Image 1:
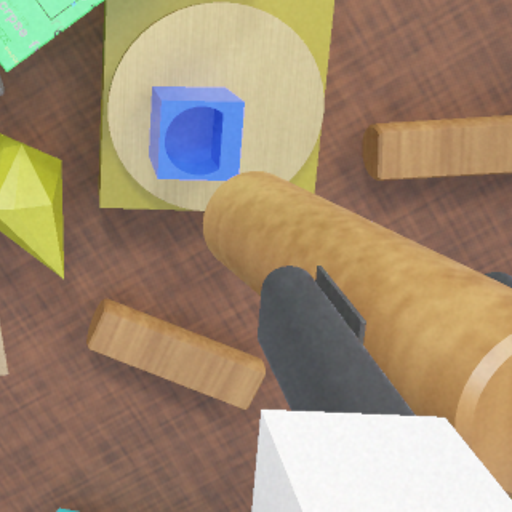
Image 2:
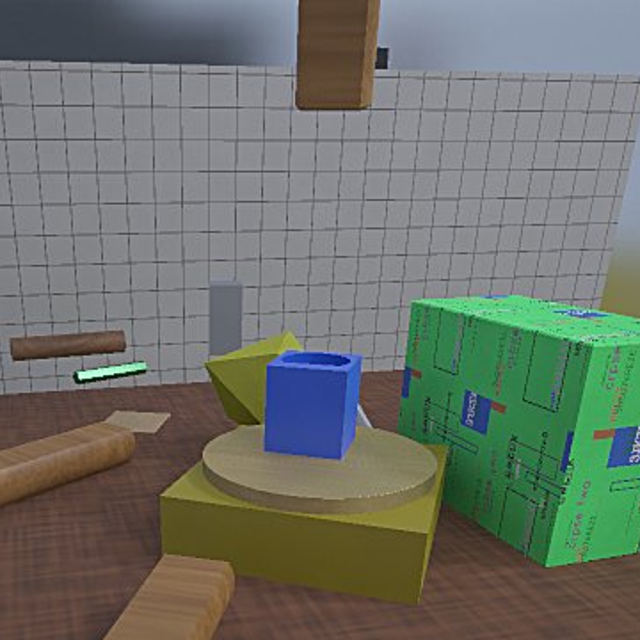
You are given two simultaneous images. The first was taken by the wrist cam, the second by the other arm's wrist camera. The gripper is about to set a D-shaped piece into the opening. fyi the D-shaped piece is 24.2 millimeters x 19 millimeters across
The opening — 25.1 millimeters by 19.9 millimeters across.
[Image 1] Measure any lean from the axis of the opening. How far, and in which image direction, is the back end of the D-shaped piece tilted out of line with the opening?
13° to the right

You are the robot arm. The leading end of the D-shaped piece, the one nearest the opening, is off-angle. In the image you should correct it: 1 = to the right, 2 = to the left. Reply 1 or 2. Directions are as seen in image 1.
1

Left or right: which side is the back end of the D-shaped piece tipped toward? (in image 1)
Right

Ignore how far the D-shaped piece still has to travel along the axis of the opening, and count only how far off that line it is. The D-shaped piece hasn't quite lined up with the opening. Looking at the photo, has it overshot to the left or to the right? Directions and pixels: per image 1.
It has overshot to the left.

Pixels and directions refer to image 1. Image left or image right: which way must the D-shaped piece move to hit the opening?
Image right

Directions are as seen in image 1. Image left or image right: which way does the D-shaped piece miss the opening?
Image left

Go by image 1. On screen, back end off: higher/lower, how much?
Higher, 2°

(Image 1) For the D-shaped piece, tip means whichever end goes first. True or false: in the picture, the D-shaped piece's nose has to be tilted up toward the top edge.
True
